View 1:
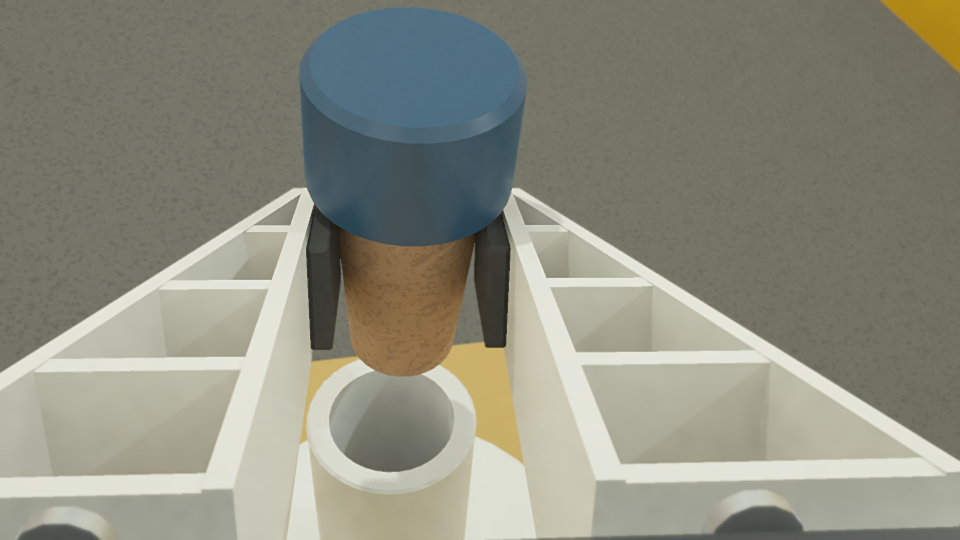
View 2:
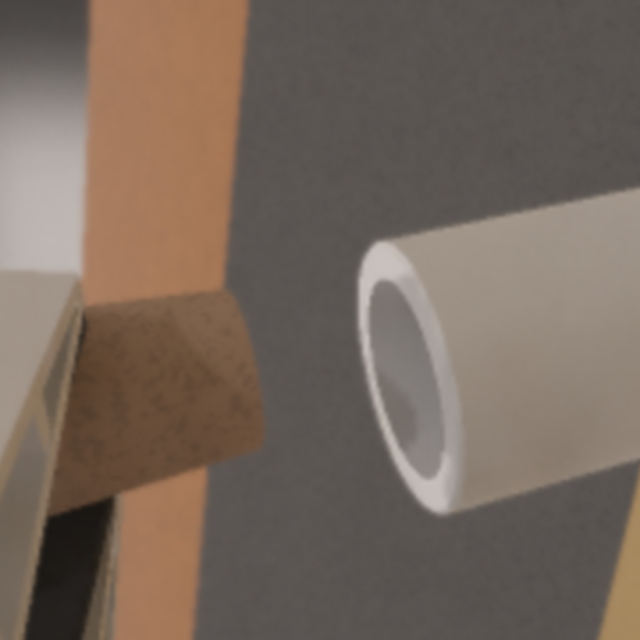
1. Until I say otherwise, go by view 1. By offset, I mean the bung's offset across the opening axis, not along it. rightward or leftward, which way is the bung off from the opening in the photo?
rightward

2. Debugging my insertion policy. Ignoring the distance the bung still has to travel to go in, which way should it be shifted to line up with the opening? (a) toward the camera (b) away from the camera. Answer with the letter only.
a

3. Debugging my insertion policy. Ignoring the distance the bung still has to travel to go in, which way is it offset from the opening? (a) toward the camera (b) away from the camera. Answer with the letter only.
b

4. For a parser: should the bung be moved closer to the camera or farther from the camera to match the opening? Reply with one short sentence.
It should be moved closer to the camera.

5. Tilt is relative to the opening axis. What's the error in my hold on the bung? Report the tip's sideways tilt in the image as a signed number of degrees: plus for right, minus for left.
-2°
